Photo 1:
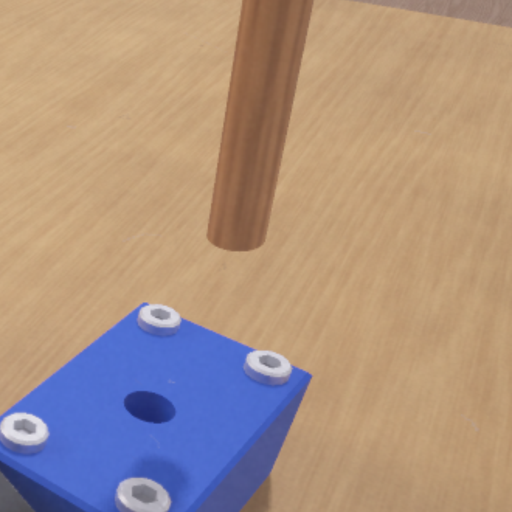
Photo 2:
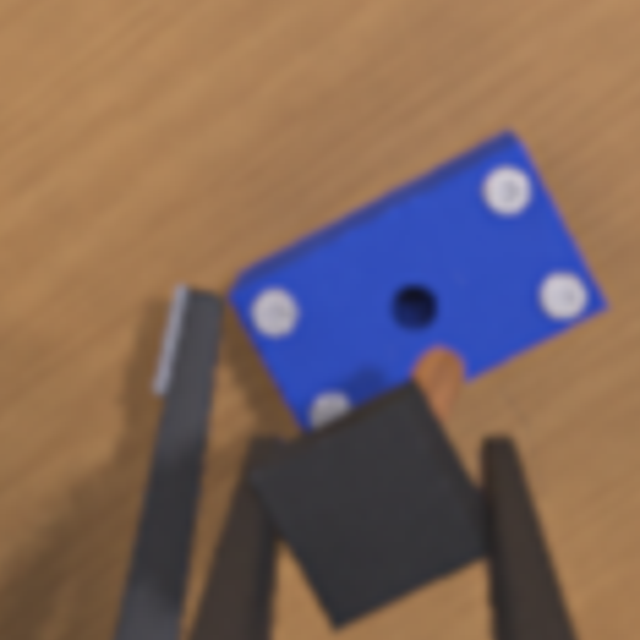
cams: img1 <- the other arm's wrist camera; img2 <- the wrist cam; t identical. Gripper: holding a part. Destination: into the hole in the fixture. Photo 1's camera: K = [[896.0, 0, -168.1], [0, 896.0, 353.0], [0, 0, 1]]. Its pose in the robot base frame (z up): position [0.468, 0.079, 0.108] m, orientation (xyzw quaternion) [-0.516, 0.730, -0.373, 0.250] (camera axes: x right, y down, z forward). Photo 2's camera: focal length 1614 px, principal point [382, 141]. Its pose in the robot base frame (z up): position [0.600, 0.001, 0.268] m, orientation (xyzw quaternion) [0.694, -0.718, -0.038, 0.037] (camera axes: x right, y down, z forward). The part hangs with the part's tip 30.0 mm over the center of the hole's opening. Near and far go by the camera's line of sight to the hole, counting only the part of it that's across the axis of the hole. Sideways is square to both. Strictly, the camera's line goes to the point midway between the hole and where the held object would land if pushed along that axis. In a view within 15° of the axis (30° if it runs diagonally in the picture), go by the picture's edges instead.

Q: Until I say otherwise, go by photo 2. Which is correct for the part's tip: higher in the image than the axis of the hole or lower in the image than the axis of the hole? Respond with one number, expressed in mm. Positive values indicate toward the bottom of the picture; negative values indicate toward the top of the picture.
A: 2.8
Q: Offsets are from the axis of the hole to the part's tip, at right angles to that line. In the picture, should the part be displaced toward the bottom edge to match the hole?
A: No
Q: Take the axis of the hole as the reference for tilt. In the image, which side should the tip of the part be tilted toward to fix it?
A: Left
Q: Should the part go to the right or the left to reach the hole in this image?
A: The left
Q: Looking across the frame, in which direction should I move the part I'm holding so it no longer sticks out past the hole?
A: To the left.
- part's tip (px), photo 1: [235, 236]
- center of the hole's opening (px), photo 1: [149, 406]
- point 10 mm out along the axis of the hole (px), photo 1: [165, 353]
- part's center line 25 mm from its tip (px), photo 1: [269, 45]
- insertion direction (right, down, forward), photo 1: [-0.02, 0.80, 0.60]
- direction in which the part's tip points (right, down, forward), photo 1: [0.13, 0.77, 0.63]
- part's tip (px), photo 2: [440, 372]
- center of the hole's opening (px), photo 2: [414, 307]
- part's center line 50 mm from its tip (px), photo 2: [383, 485]
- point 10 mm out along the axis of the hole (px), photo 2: [415, 321]
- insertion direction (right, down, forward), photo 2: [0.00, -0.11, 0.99]
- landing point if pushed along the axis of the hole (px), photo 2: [433, 324]
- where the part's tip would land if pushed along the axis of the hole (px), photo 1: [177, 414]
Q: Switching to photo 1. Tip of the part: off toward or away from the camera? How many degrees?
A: Away, 6°
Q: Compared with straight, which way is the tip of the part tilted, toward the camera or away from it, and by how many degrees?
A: Away from the camera, 6°
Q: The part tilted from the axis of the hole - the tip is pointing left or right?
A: right
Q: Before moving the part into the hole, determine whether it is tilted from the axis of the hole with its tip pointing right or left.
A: right
